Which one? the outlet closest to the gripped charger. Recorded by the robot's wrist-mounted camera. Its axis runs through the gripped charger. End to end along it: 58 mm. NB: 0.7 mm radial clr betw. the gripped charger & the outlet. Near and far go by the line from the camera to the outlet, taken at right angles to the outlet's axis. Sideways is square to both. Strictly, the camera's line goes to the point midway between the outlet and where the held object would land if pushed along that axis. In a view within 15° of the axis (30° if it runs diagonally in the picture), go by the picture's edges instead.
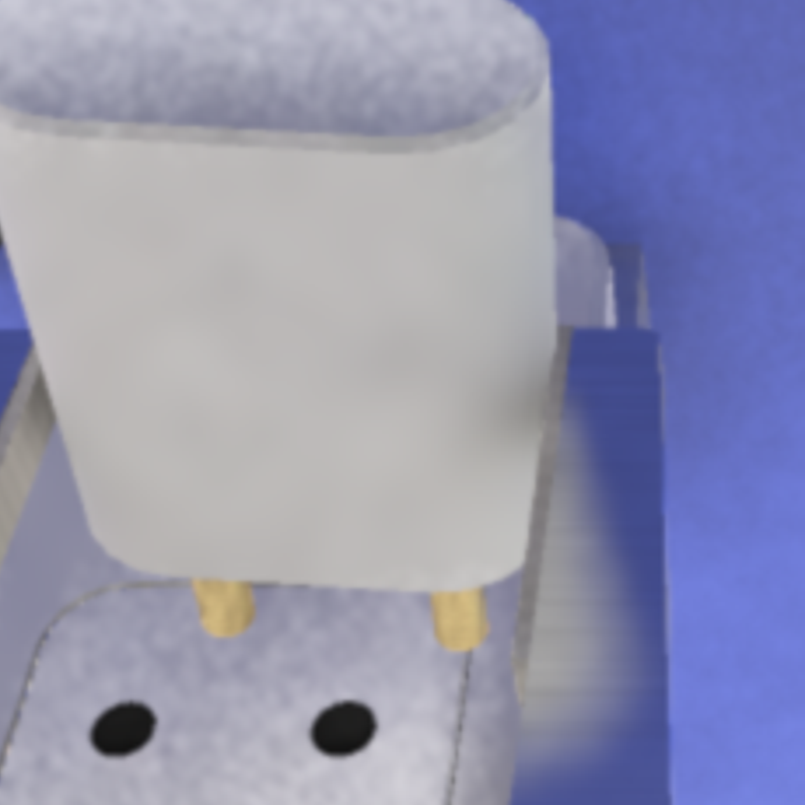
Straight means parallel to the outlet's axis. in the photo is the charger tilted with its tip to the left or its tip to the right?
left

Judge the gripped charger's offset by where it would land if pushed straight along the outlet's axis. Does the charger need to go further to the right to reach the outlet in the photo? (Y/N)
N
